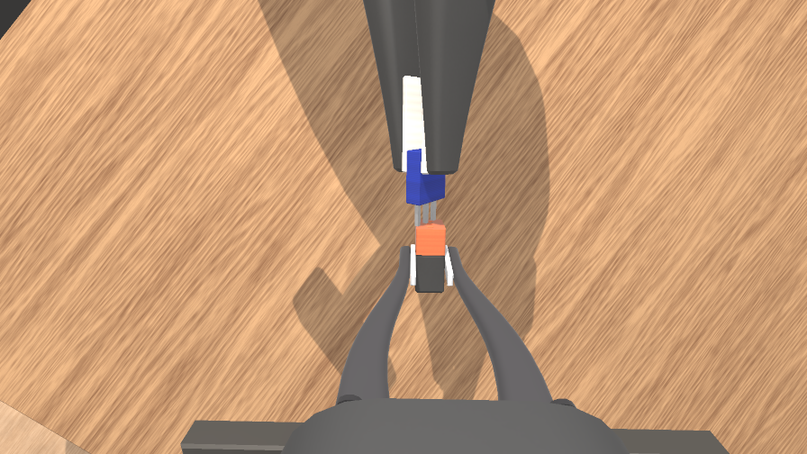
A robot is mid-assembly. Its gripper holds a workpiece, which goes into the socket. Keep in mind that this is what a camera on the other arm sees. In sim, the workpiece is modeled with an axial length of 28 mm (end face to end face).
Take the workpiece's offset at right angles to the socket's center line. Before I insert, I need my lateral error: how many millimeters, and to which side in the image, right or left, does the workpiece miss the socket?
2 mm, left
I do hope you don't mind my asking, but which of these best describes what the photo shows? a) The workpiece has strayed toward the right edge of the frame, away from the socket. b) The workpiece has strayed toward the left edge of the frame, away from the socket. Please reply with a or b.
b
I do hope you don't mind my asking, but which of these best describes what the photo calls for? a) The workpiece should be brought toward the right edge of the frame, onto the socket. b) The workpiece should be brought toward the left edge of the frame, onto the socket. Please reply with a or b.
a
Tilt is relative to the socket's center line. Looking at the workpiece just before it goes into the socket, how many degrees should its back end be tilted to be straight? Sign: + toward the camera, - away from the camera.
-6°
